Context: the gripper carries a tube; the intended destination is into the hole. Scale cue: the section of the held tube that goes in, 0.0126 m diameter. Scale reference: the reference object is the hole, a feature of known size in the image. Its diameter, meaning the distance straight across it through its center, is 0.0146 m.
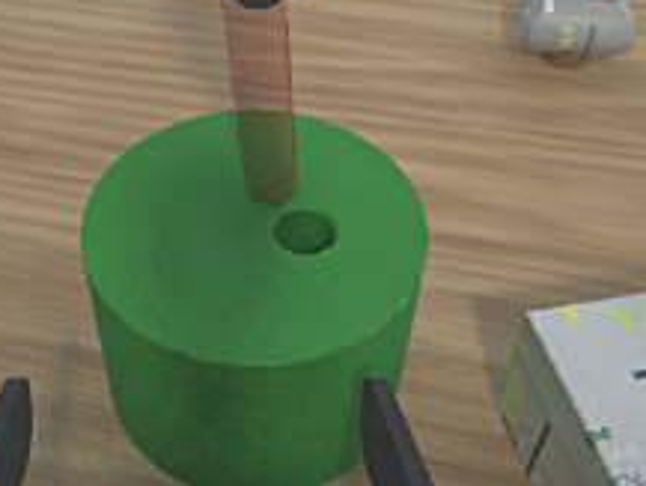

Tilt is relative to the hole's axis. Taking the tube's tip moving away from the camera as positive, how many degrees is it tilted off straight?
8°

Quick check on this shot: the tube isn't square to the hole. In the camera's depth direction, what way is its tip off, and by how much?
Away from the camera, 8°

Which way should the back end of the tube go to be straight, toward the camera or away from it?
Away from the camera, by 8°.

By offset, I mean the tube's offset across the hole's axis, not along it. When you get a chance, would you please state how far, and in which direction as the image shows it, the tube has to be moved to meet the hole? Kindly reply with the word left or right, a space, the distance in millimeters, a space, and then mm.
right 8.1 mm

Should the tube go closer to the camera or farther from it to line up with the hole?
Closer

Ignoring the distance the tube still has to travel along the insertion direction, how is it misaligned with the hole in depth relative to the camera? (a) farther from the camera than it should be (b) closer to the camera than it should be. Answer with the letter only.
a

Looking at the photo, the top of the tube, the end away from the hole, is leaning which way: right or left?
left
